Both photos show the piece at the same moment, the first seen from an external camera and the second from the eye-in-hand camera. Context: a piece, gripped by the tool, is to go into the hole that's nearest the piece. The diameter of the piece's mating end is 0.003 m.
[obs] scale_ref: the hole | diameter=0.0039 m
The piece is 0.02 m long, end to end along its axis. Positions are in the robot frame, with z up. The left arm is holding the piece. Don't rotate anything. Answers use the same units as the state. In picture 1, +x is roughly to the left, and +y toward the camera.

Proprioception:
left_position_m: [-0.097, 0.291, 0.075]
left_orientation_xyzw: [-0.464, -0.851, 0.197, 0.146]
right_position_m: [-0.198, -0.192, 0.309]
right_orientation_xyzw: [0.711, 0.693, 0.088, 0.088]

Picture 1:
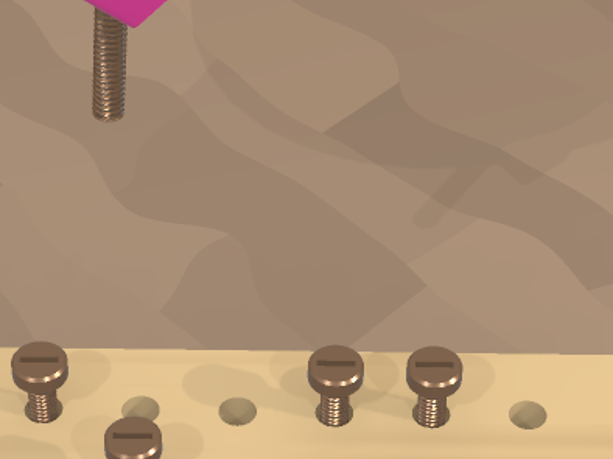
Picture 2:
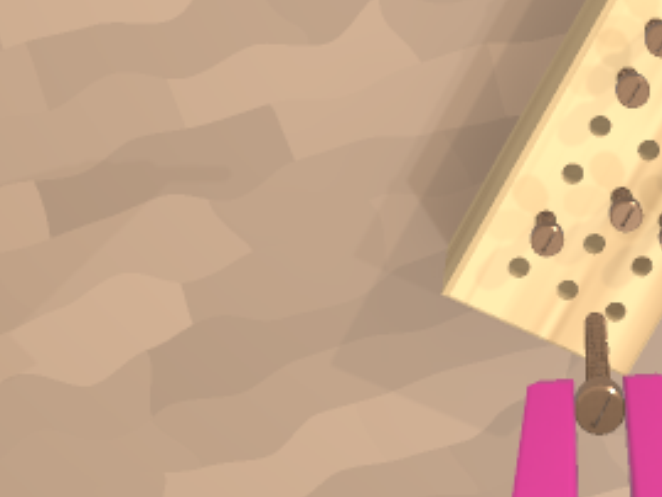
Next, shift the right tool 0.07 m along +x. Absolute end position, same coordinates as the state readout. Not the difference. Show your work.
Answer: Now at [-0.198, -0.192, 0.309]
Move by [0.070, 0.000, 0.000]
x: -0.198 + 0.070 = -0.128
y: -0.192 + 0.000 = -0.192
z: 0.309 + 0.000 = 0.309
Answer: [-0.128, -0.192, 0.309]

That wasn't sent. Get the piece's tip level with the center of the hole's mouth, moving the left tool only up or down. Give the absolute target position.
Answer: [-0.097, 0.291, 0.033]
